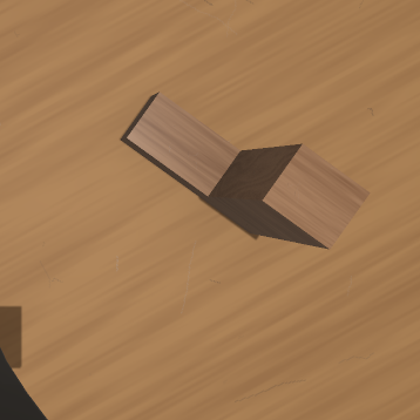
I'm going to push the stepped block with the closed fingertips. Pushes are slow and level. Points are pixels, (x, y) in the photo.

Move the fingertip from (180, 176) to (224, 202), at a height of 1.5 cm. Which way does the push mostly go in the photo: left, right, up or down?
right

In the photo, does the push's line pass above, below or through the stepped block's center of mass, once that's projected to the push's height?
Below it

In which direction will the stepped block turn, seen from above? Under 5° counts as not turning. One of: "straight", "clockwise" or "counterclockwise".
counterclockwise
